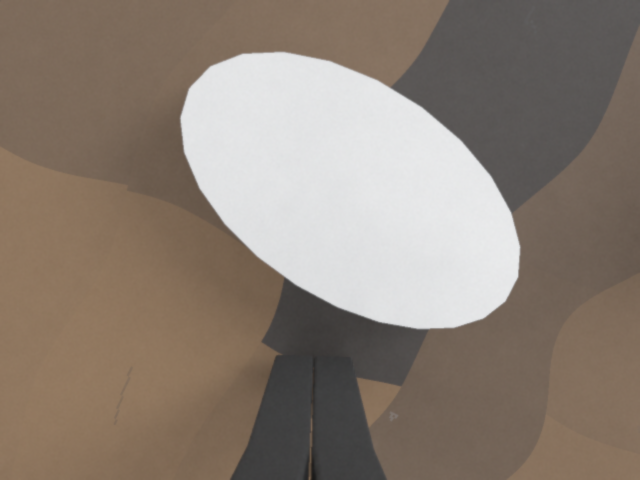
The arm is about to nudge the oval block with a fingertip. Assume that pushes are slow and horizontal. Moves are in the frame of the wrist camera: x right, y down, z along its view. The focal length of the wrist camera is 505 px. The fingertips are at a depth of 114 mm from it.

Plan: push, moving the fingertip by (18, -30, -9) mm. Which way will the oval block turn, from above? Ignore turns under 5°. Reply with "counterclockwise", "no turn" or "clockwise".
counterclockwise
